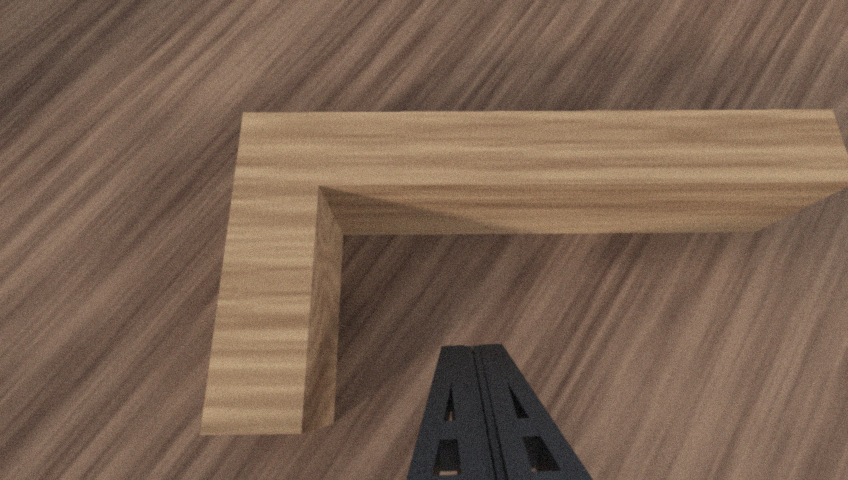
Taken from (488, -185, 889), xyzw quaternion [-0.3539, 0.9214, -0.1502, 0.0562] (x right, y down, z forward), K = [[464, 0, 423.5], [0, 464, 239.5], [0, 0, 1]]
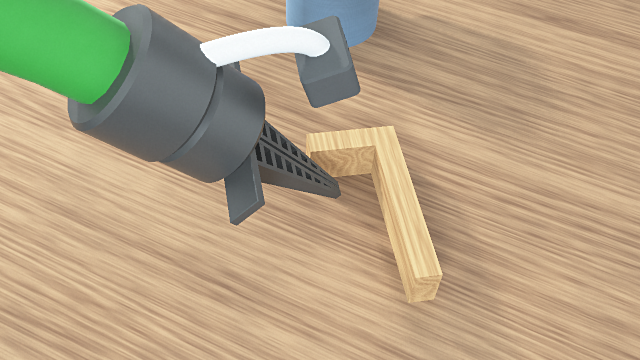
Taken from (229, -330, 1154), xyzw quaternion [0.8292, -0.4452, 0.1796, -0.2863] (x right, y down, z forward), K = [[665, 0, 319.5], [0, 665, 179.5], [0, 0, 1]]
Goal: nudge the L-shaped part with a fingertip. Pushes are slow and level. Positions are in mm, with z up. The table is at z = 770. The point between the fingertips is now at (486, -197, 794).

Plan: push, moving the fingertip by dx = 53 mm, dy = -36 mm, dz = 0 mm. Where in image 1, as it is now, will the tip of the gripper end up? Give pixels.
(400, 91)

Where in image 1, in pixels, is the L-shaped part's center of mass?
(466, 212)

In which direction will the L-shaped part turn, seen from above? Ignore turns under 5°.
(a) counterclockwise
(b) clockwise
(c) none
b
